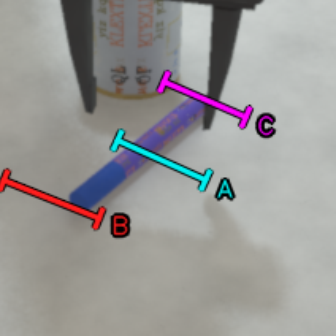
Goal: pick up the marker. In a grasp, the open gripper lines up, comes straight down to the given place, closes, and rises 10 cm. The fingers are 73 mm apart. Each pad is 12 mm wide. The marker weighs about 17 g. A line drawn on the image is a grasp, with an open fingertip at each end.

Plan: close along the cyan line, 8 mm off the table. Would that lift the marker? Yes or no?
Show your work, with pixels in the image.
Open fingertips: (117, 140) and (205, 180)
Way in: clear.
The fingers overlap it by 8 mm from their tips.
Width at the pads: 15 mm
Once gripped, the pads press on it head-on.
Weight: about 17 g
Center of mass: (142, 150), 1 mm horizontally from the middle of where it's gripped
The pads can hold that.
Answer: Yes
